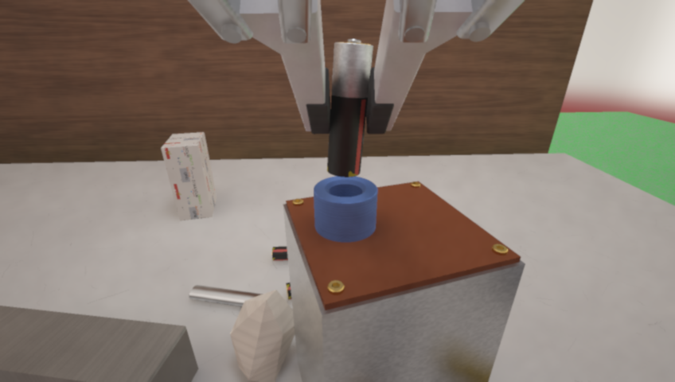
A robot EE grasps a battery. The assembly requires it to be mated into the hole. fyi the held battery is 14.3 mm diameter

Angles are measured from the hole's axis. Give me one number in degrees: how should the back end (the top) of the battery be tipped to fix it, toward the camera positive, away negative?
+3.3°
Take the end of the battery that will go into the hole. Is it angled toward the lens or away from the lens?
Toward the lens
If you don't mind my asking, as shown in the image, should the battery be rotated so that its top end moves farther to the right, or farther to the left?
Its top end should move 4.2° farther to the left.
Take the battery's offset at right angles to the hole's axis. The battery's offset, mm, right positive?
-0.9 mm
